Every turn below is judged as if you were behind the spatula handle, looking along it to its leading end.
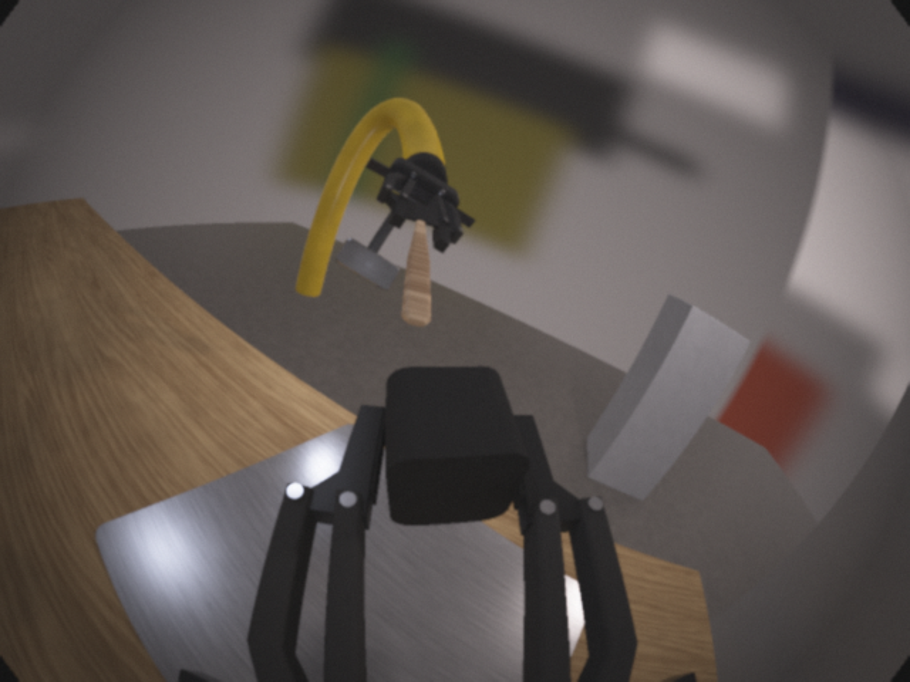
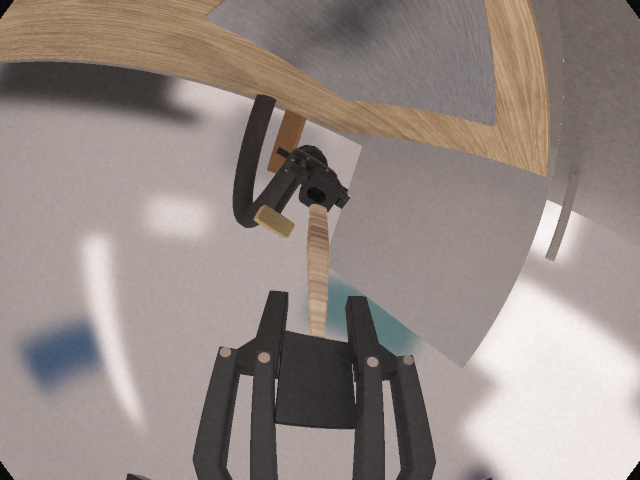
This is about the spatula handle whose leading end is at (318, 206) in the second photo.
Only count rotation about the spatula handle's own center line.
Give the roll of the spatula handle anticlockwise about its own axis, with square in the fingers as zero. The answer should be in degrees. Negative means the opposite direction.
-15
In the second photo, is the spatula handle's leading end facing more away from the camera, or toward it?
Away
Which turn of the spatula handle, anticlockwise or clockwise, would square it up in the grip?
Anticlockwise
